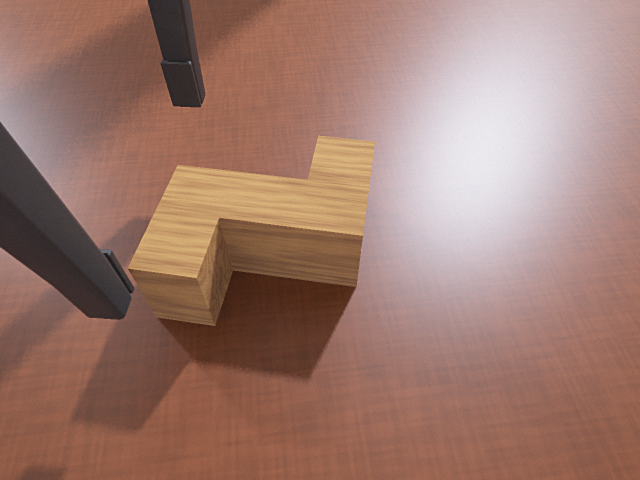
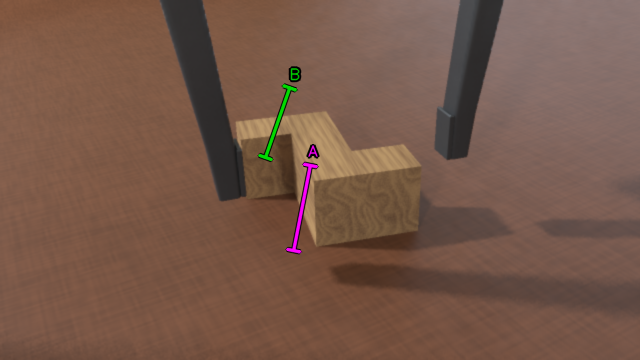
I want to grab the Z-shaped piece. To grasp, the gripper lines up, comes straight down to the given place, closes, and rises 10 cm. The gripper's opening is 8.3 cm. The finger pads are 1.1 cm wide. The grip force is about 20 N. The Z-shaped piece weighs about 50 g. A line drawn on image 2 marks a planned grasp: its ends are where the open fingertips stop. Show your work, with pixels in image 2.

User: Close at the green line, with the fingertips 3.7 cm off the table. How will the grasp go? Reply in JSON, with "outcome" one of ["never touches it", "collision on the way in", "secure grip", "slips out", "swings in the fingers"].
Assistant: Open fingertips: (265, 157) and (289, 87)
Way in: clear.
Between the pads: nothing. They close 0.6 cm short of it.
Answer: {"outcome": "never touches it"}
